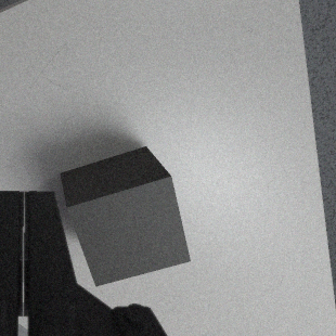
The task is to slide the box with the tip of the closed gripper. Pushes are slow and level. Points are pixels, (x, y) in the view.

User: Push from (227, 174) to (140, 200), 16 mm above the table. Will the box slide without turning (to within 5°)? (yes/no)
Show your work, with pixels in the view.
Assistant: In the view, it goes mostly left.
The center of mass is at (121, 214). Projected to the push's height, it's at (118, 208).
The push's line passes through the center of mass.
Pushing left, through the center of mass, slides it with almost no turn.
Answer: yes
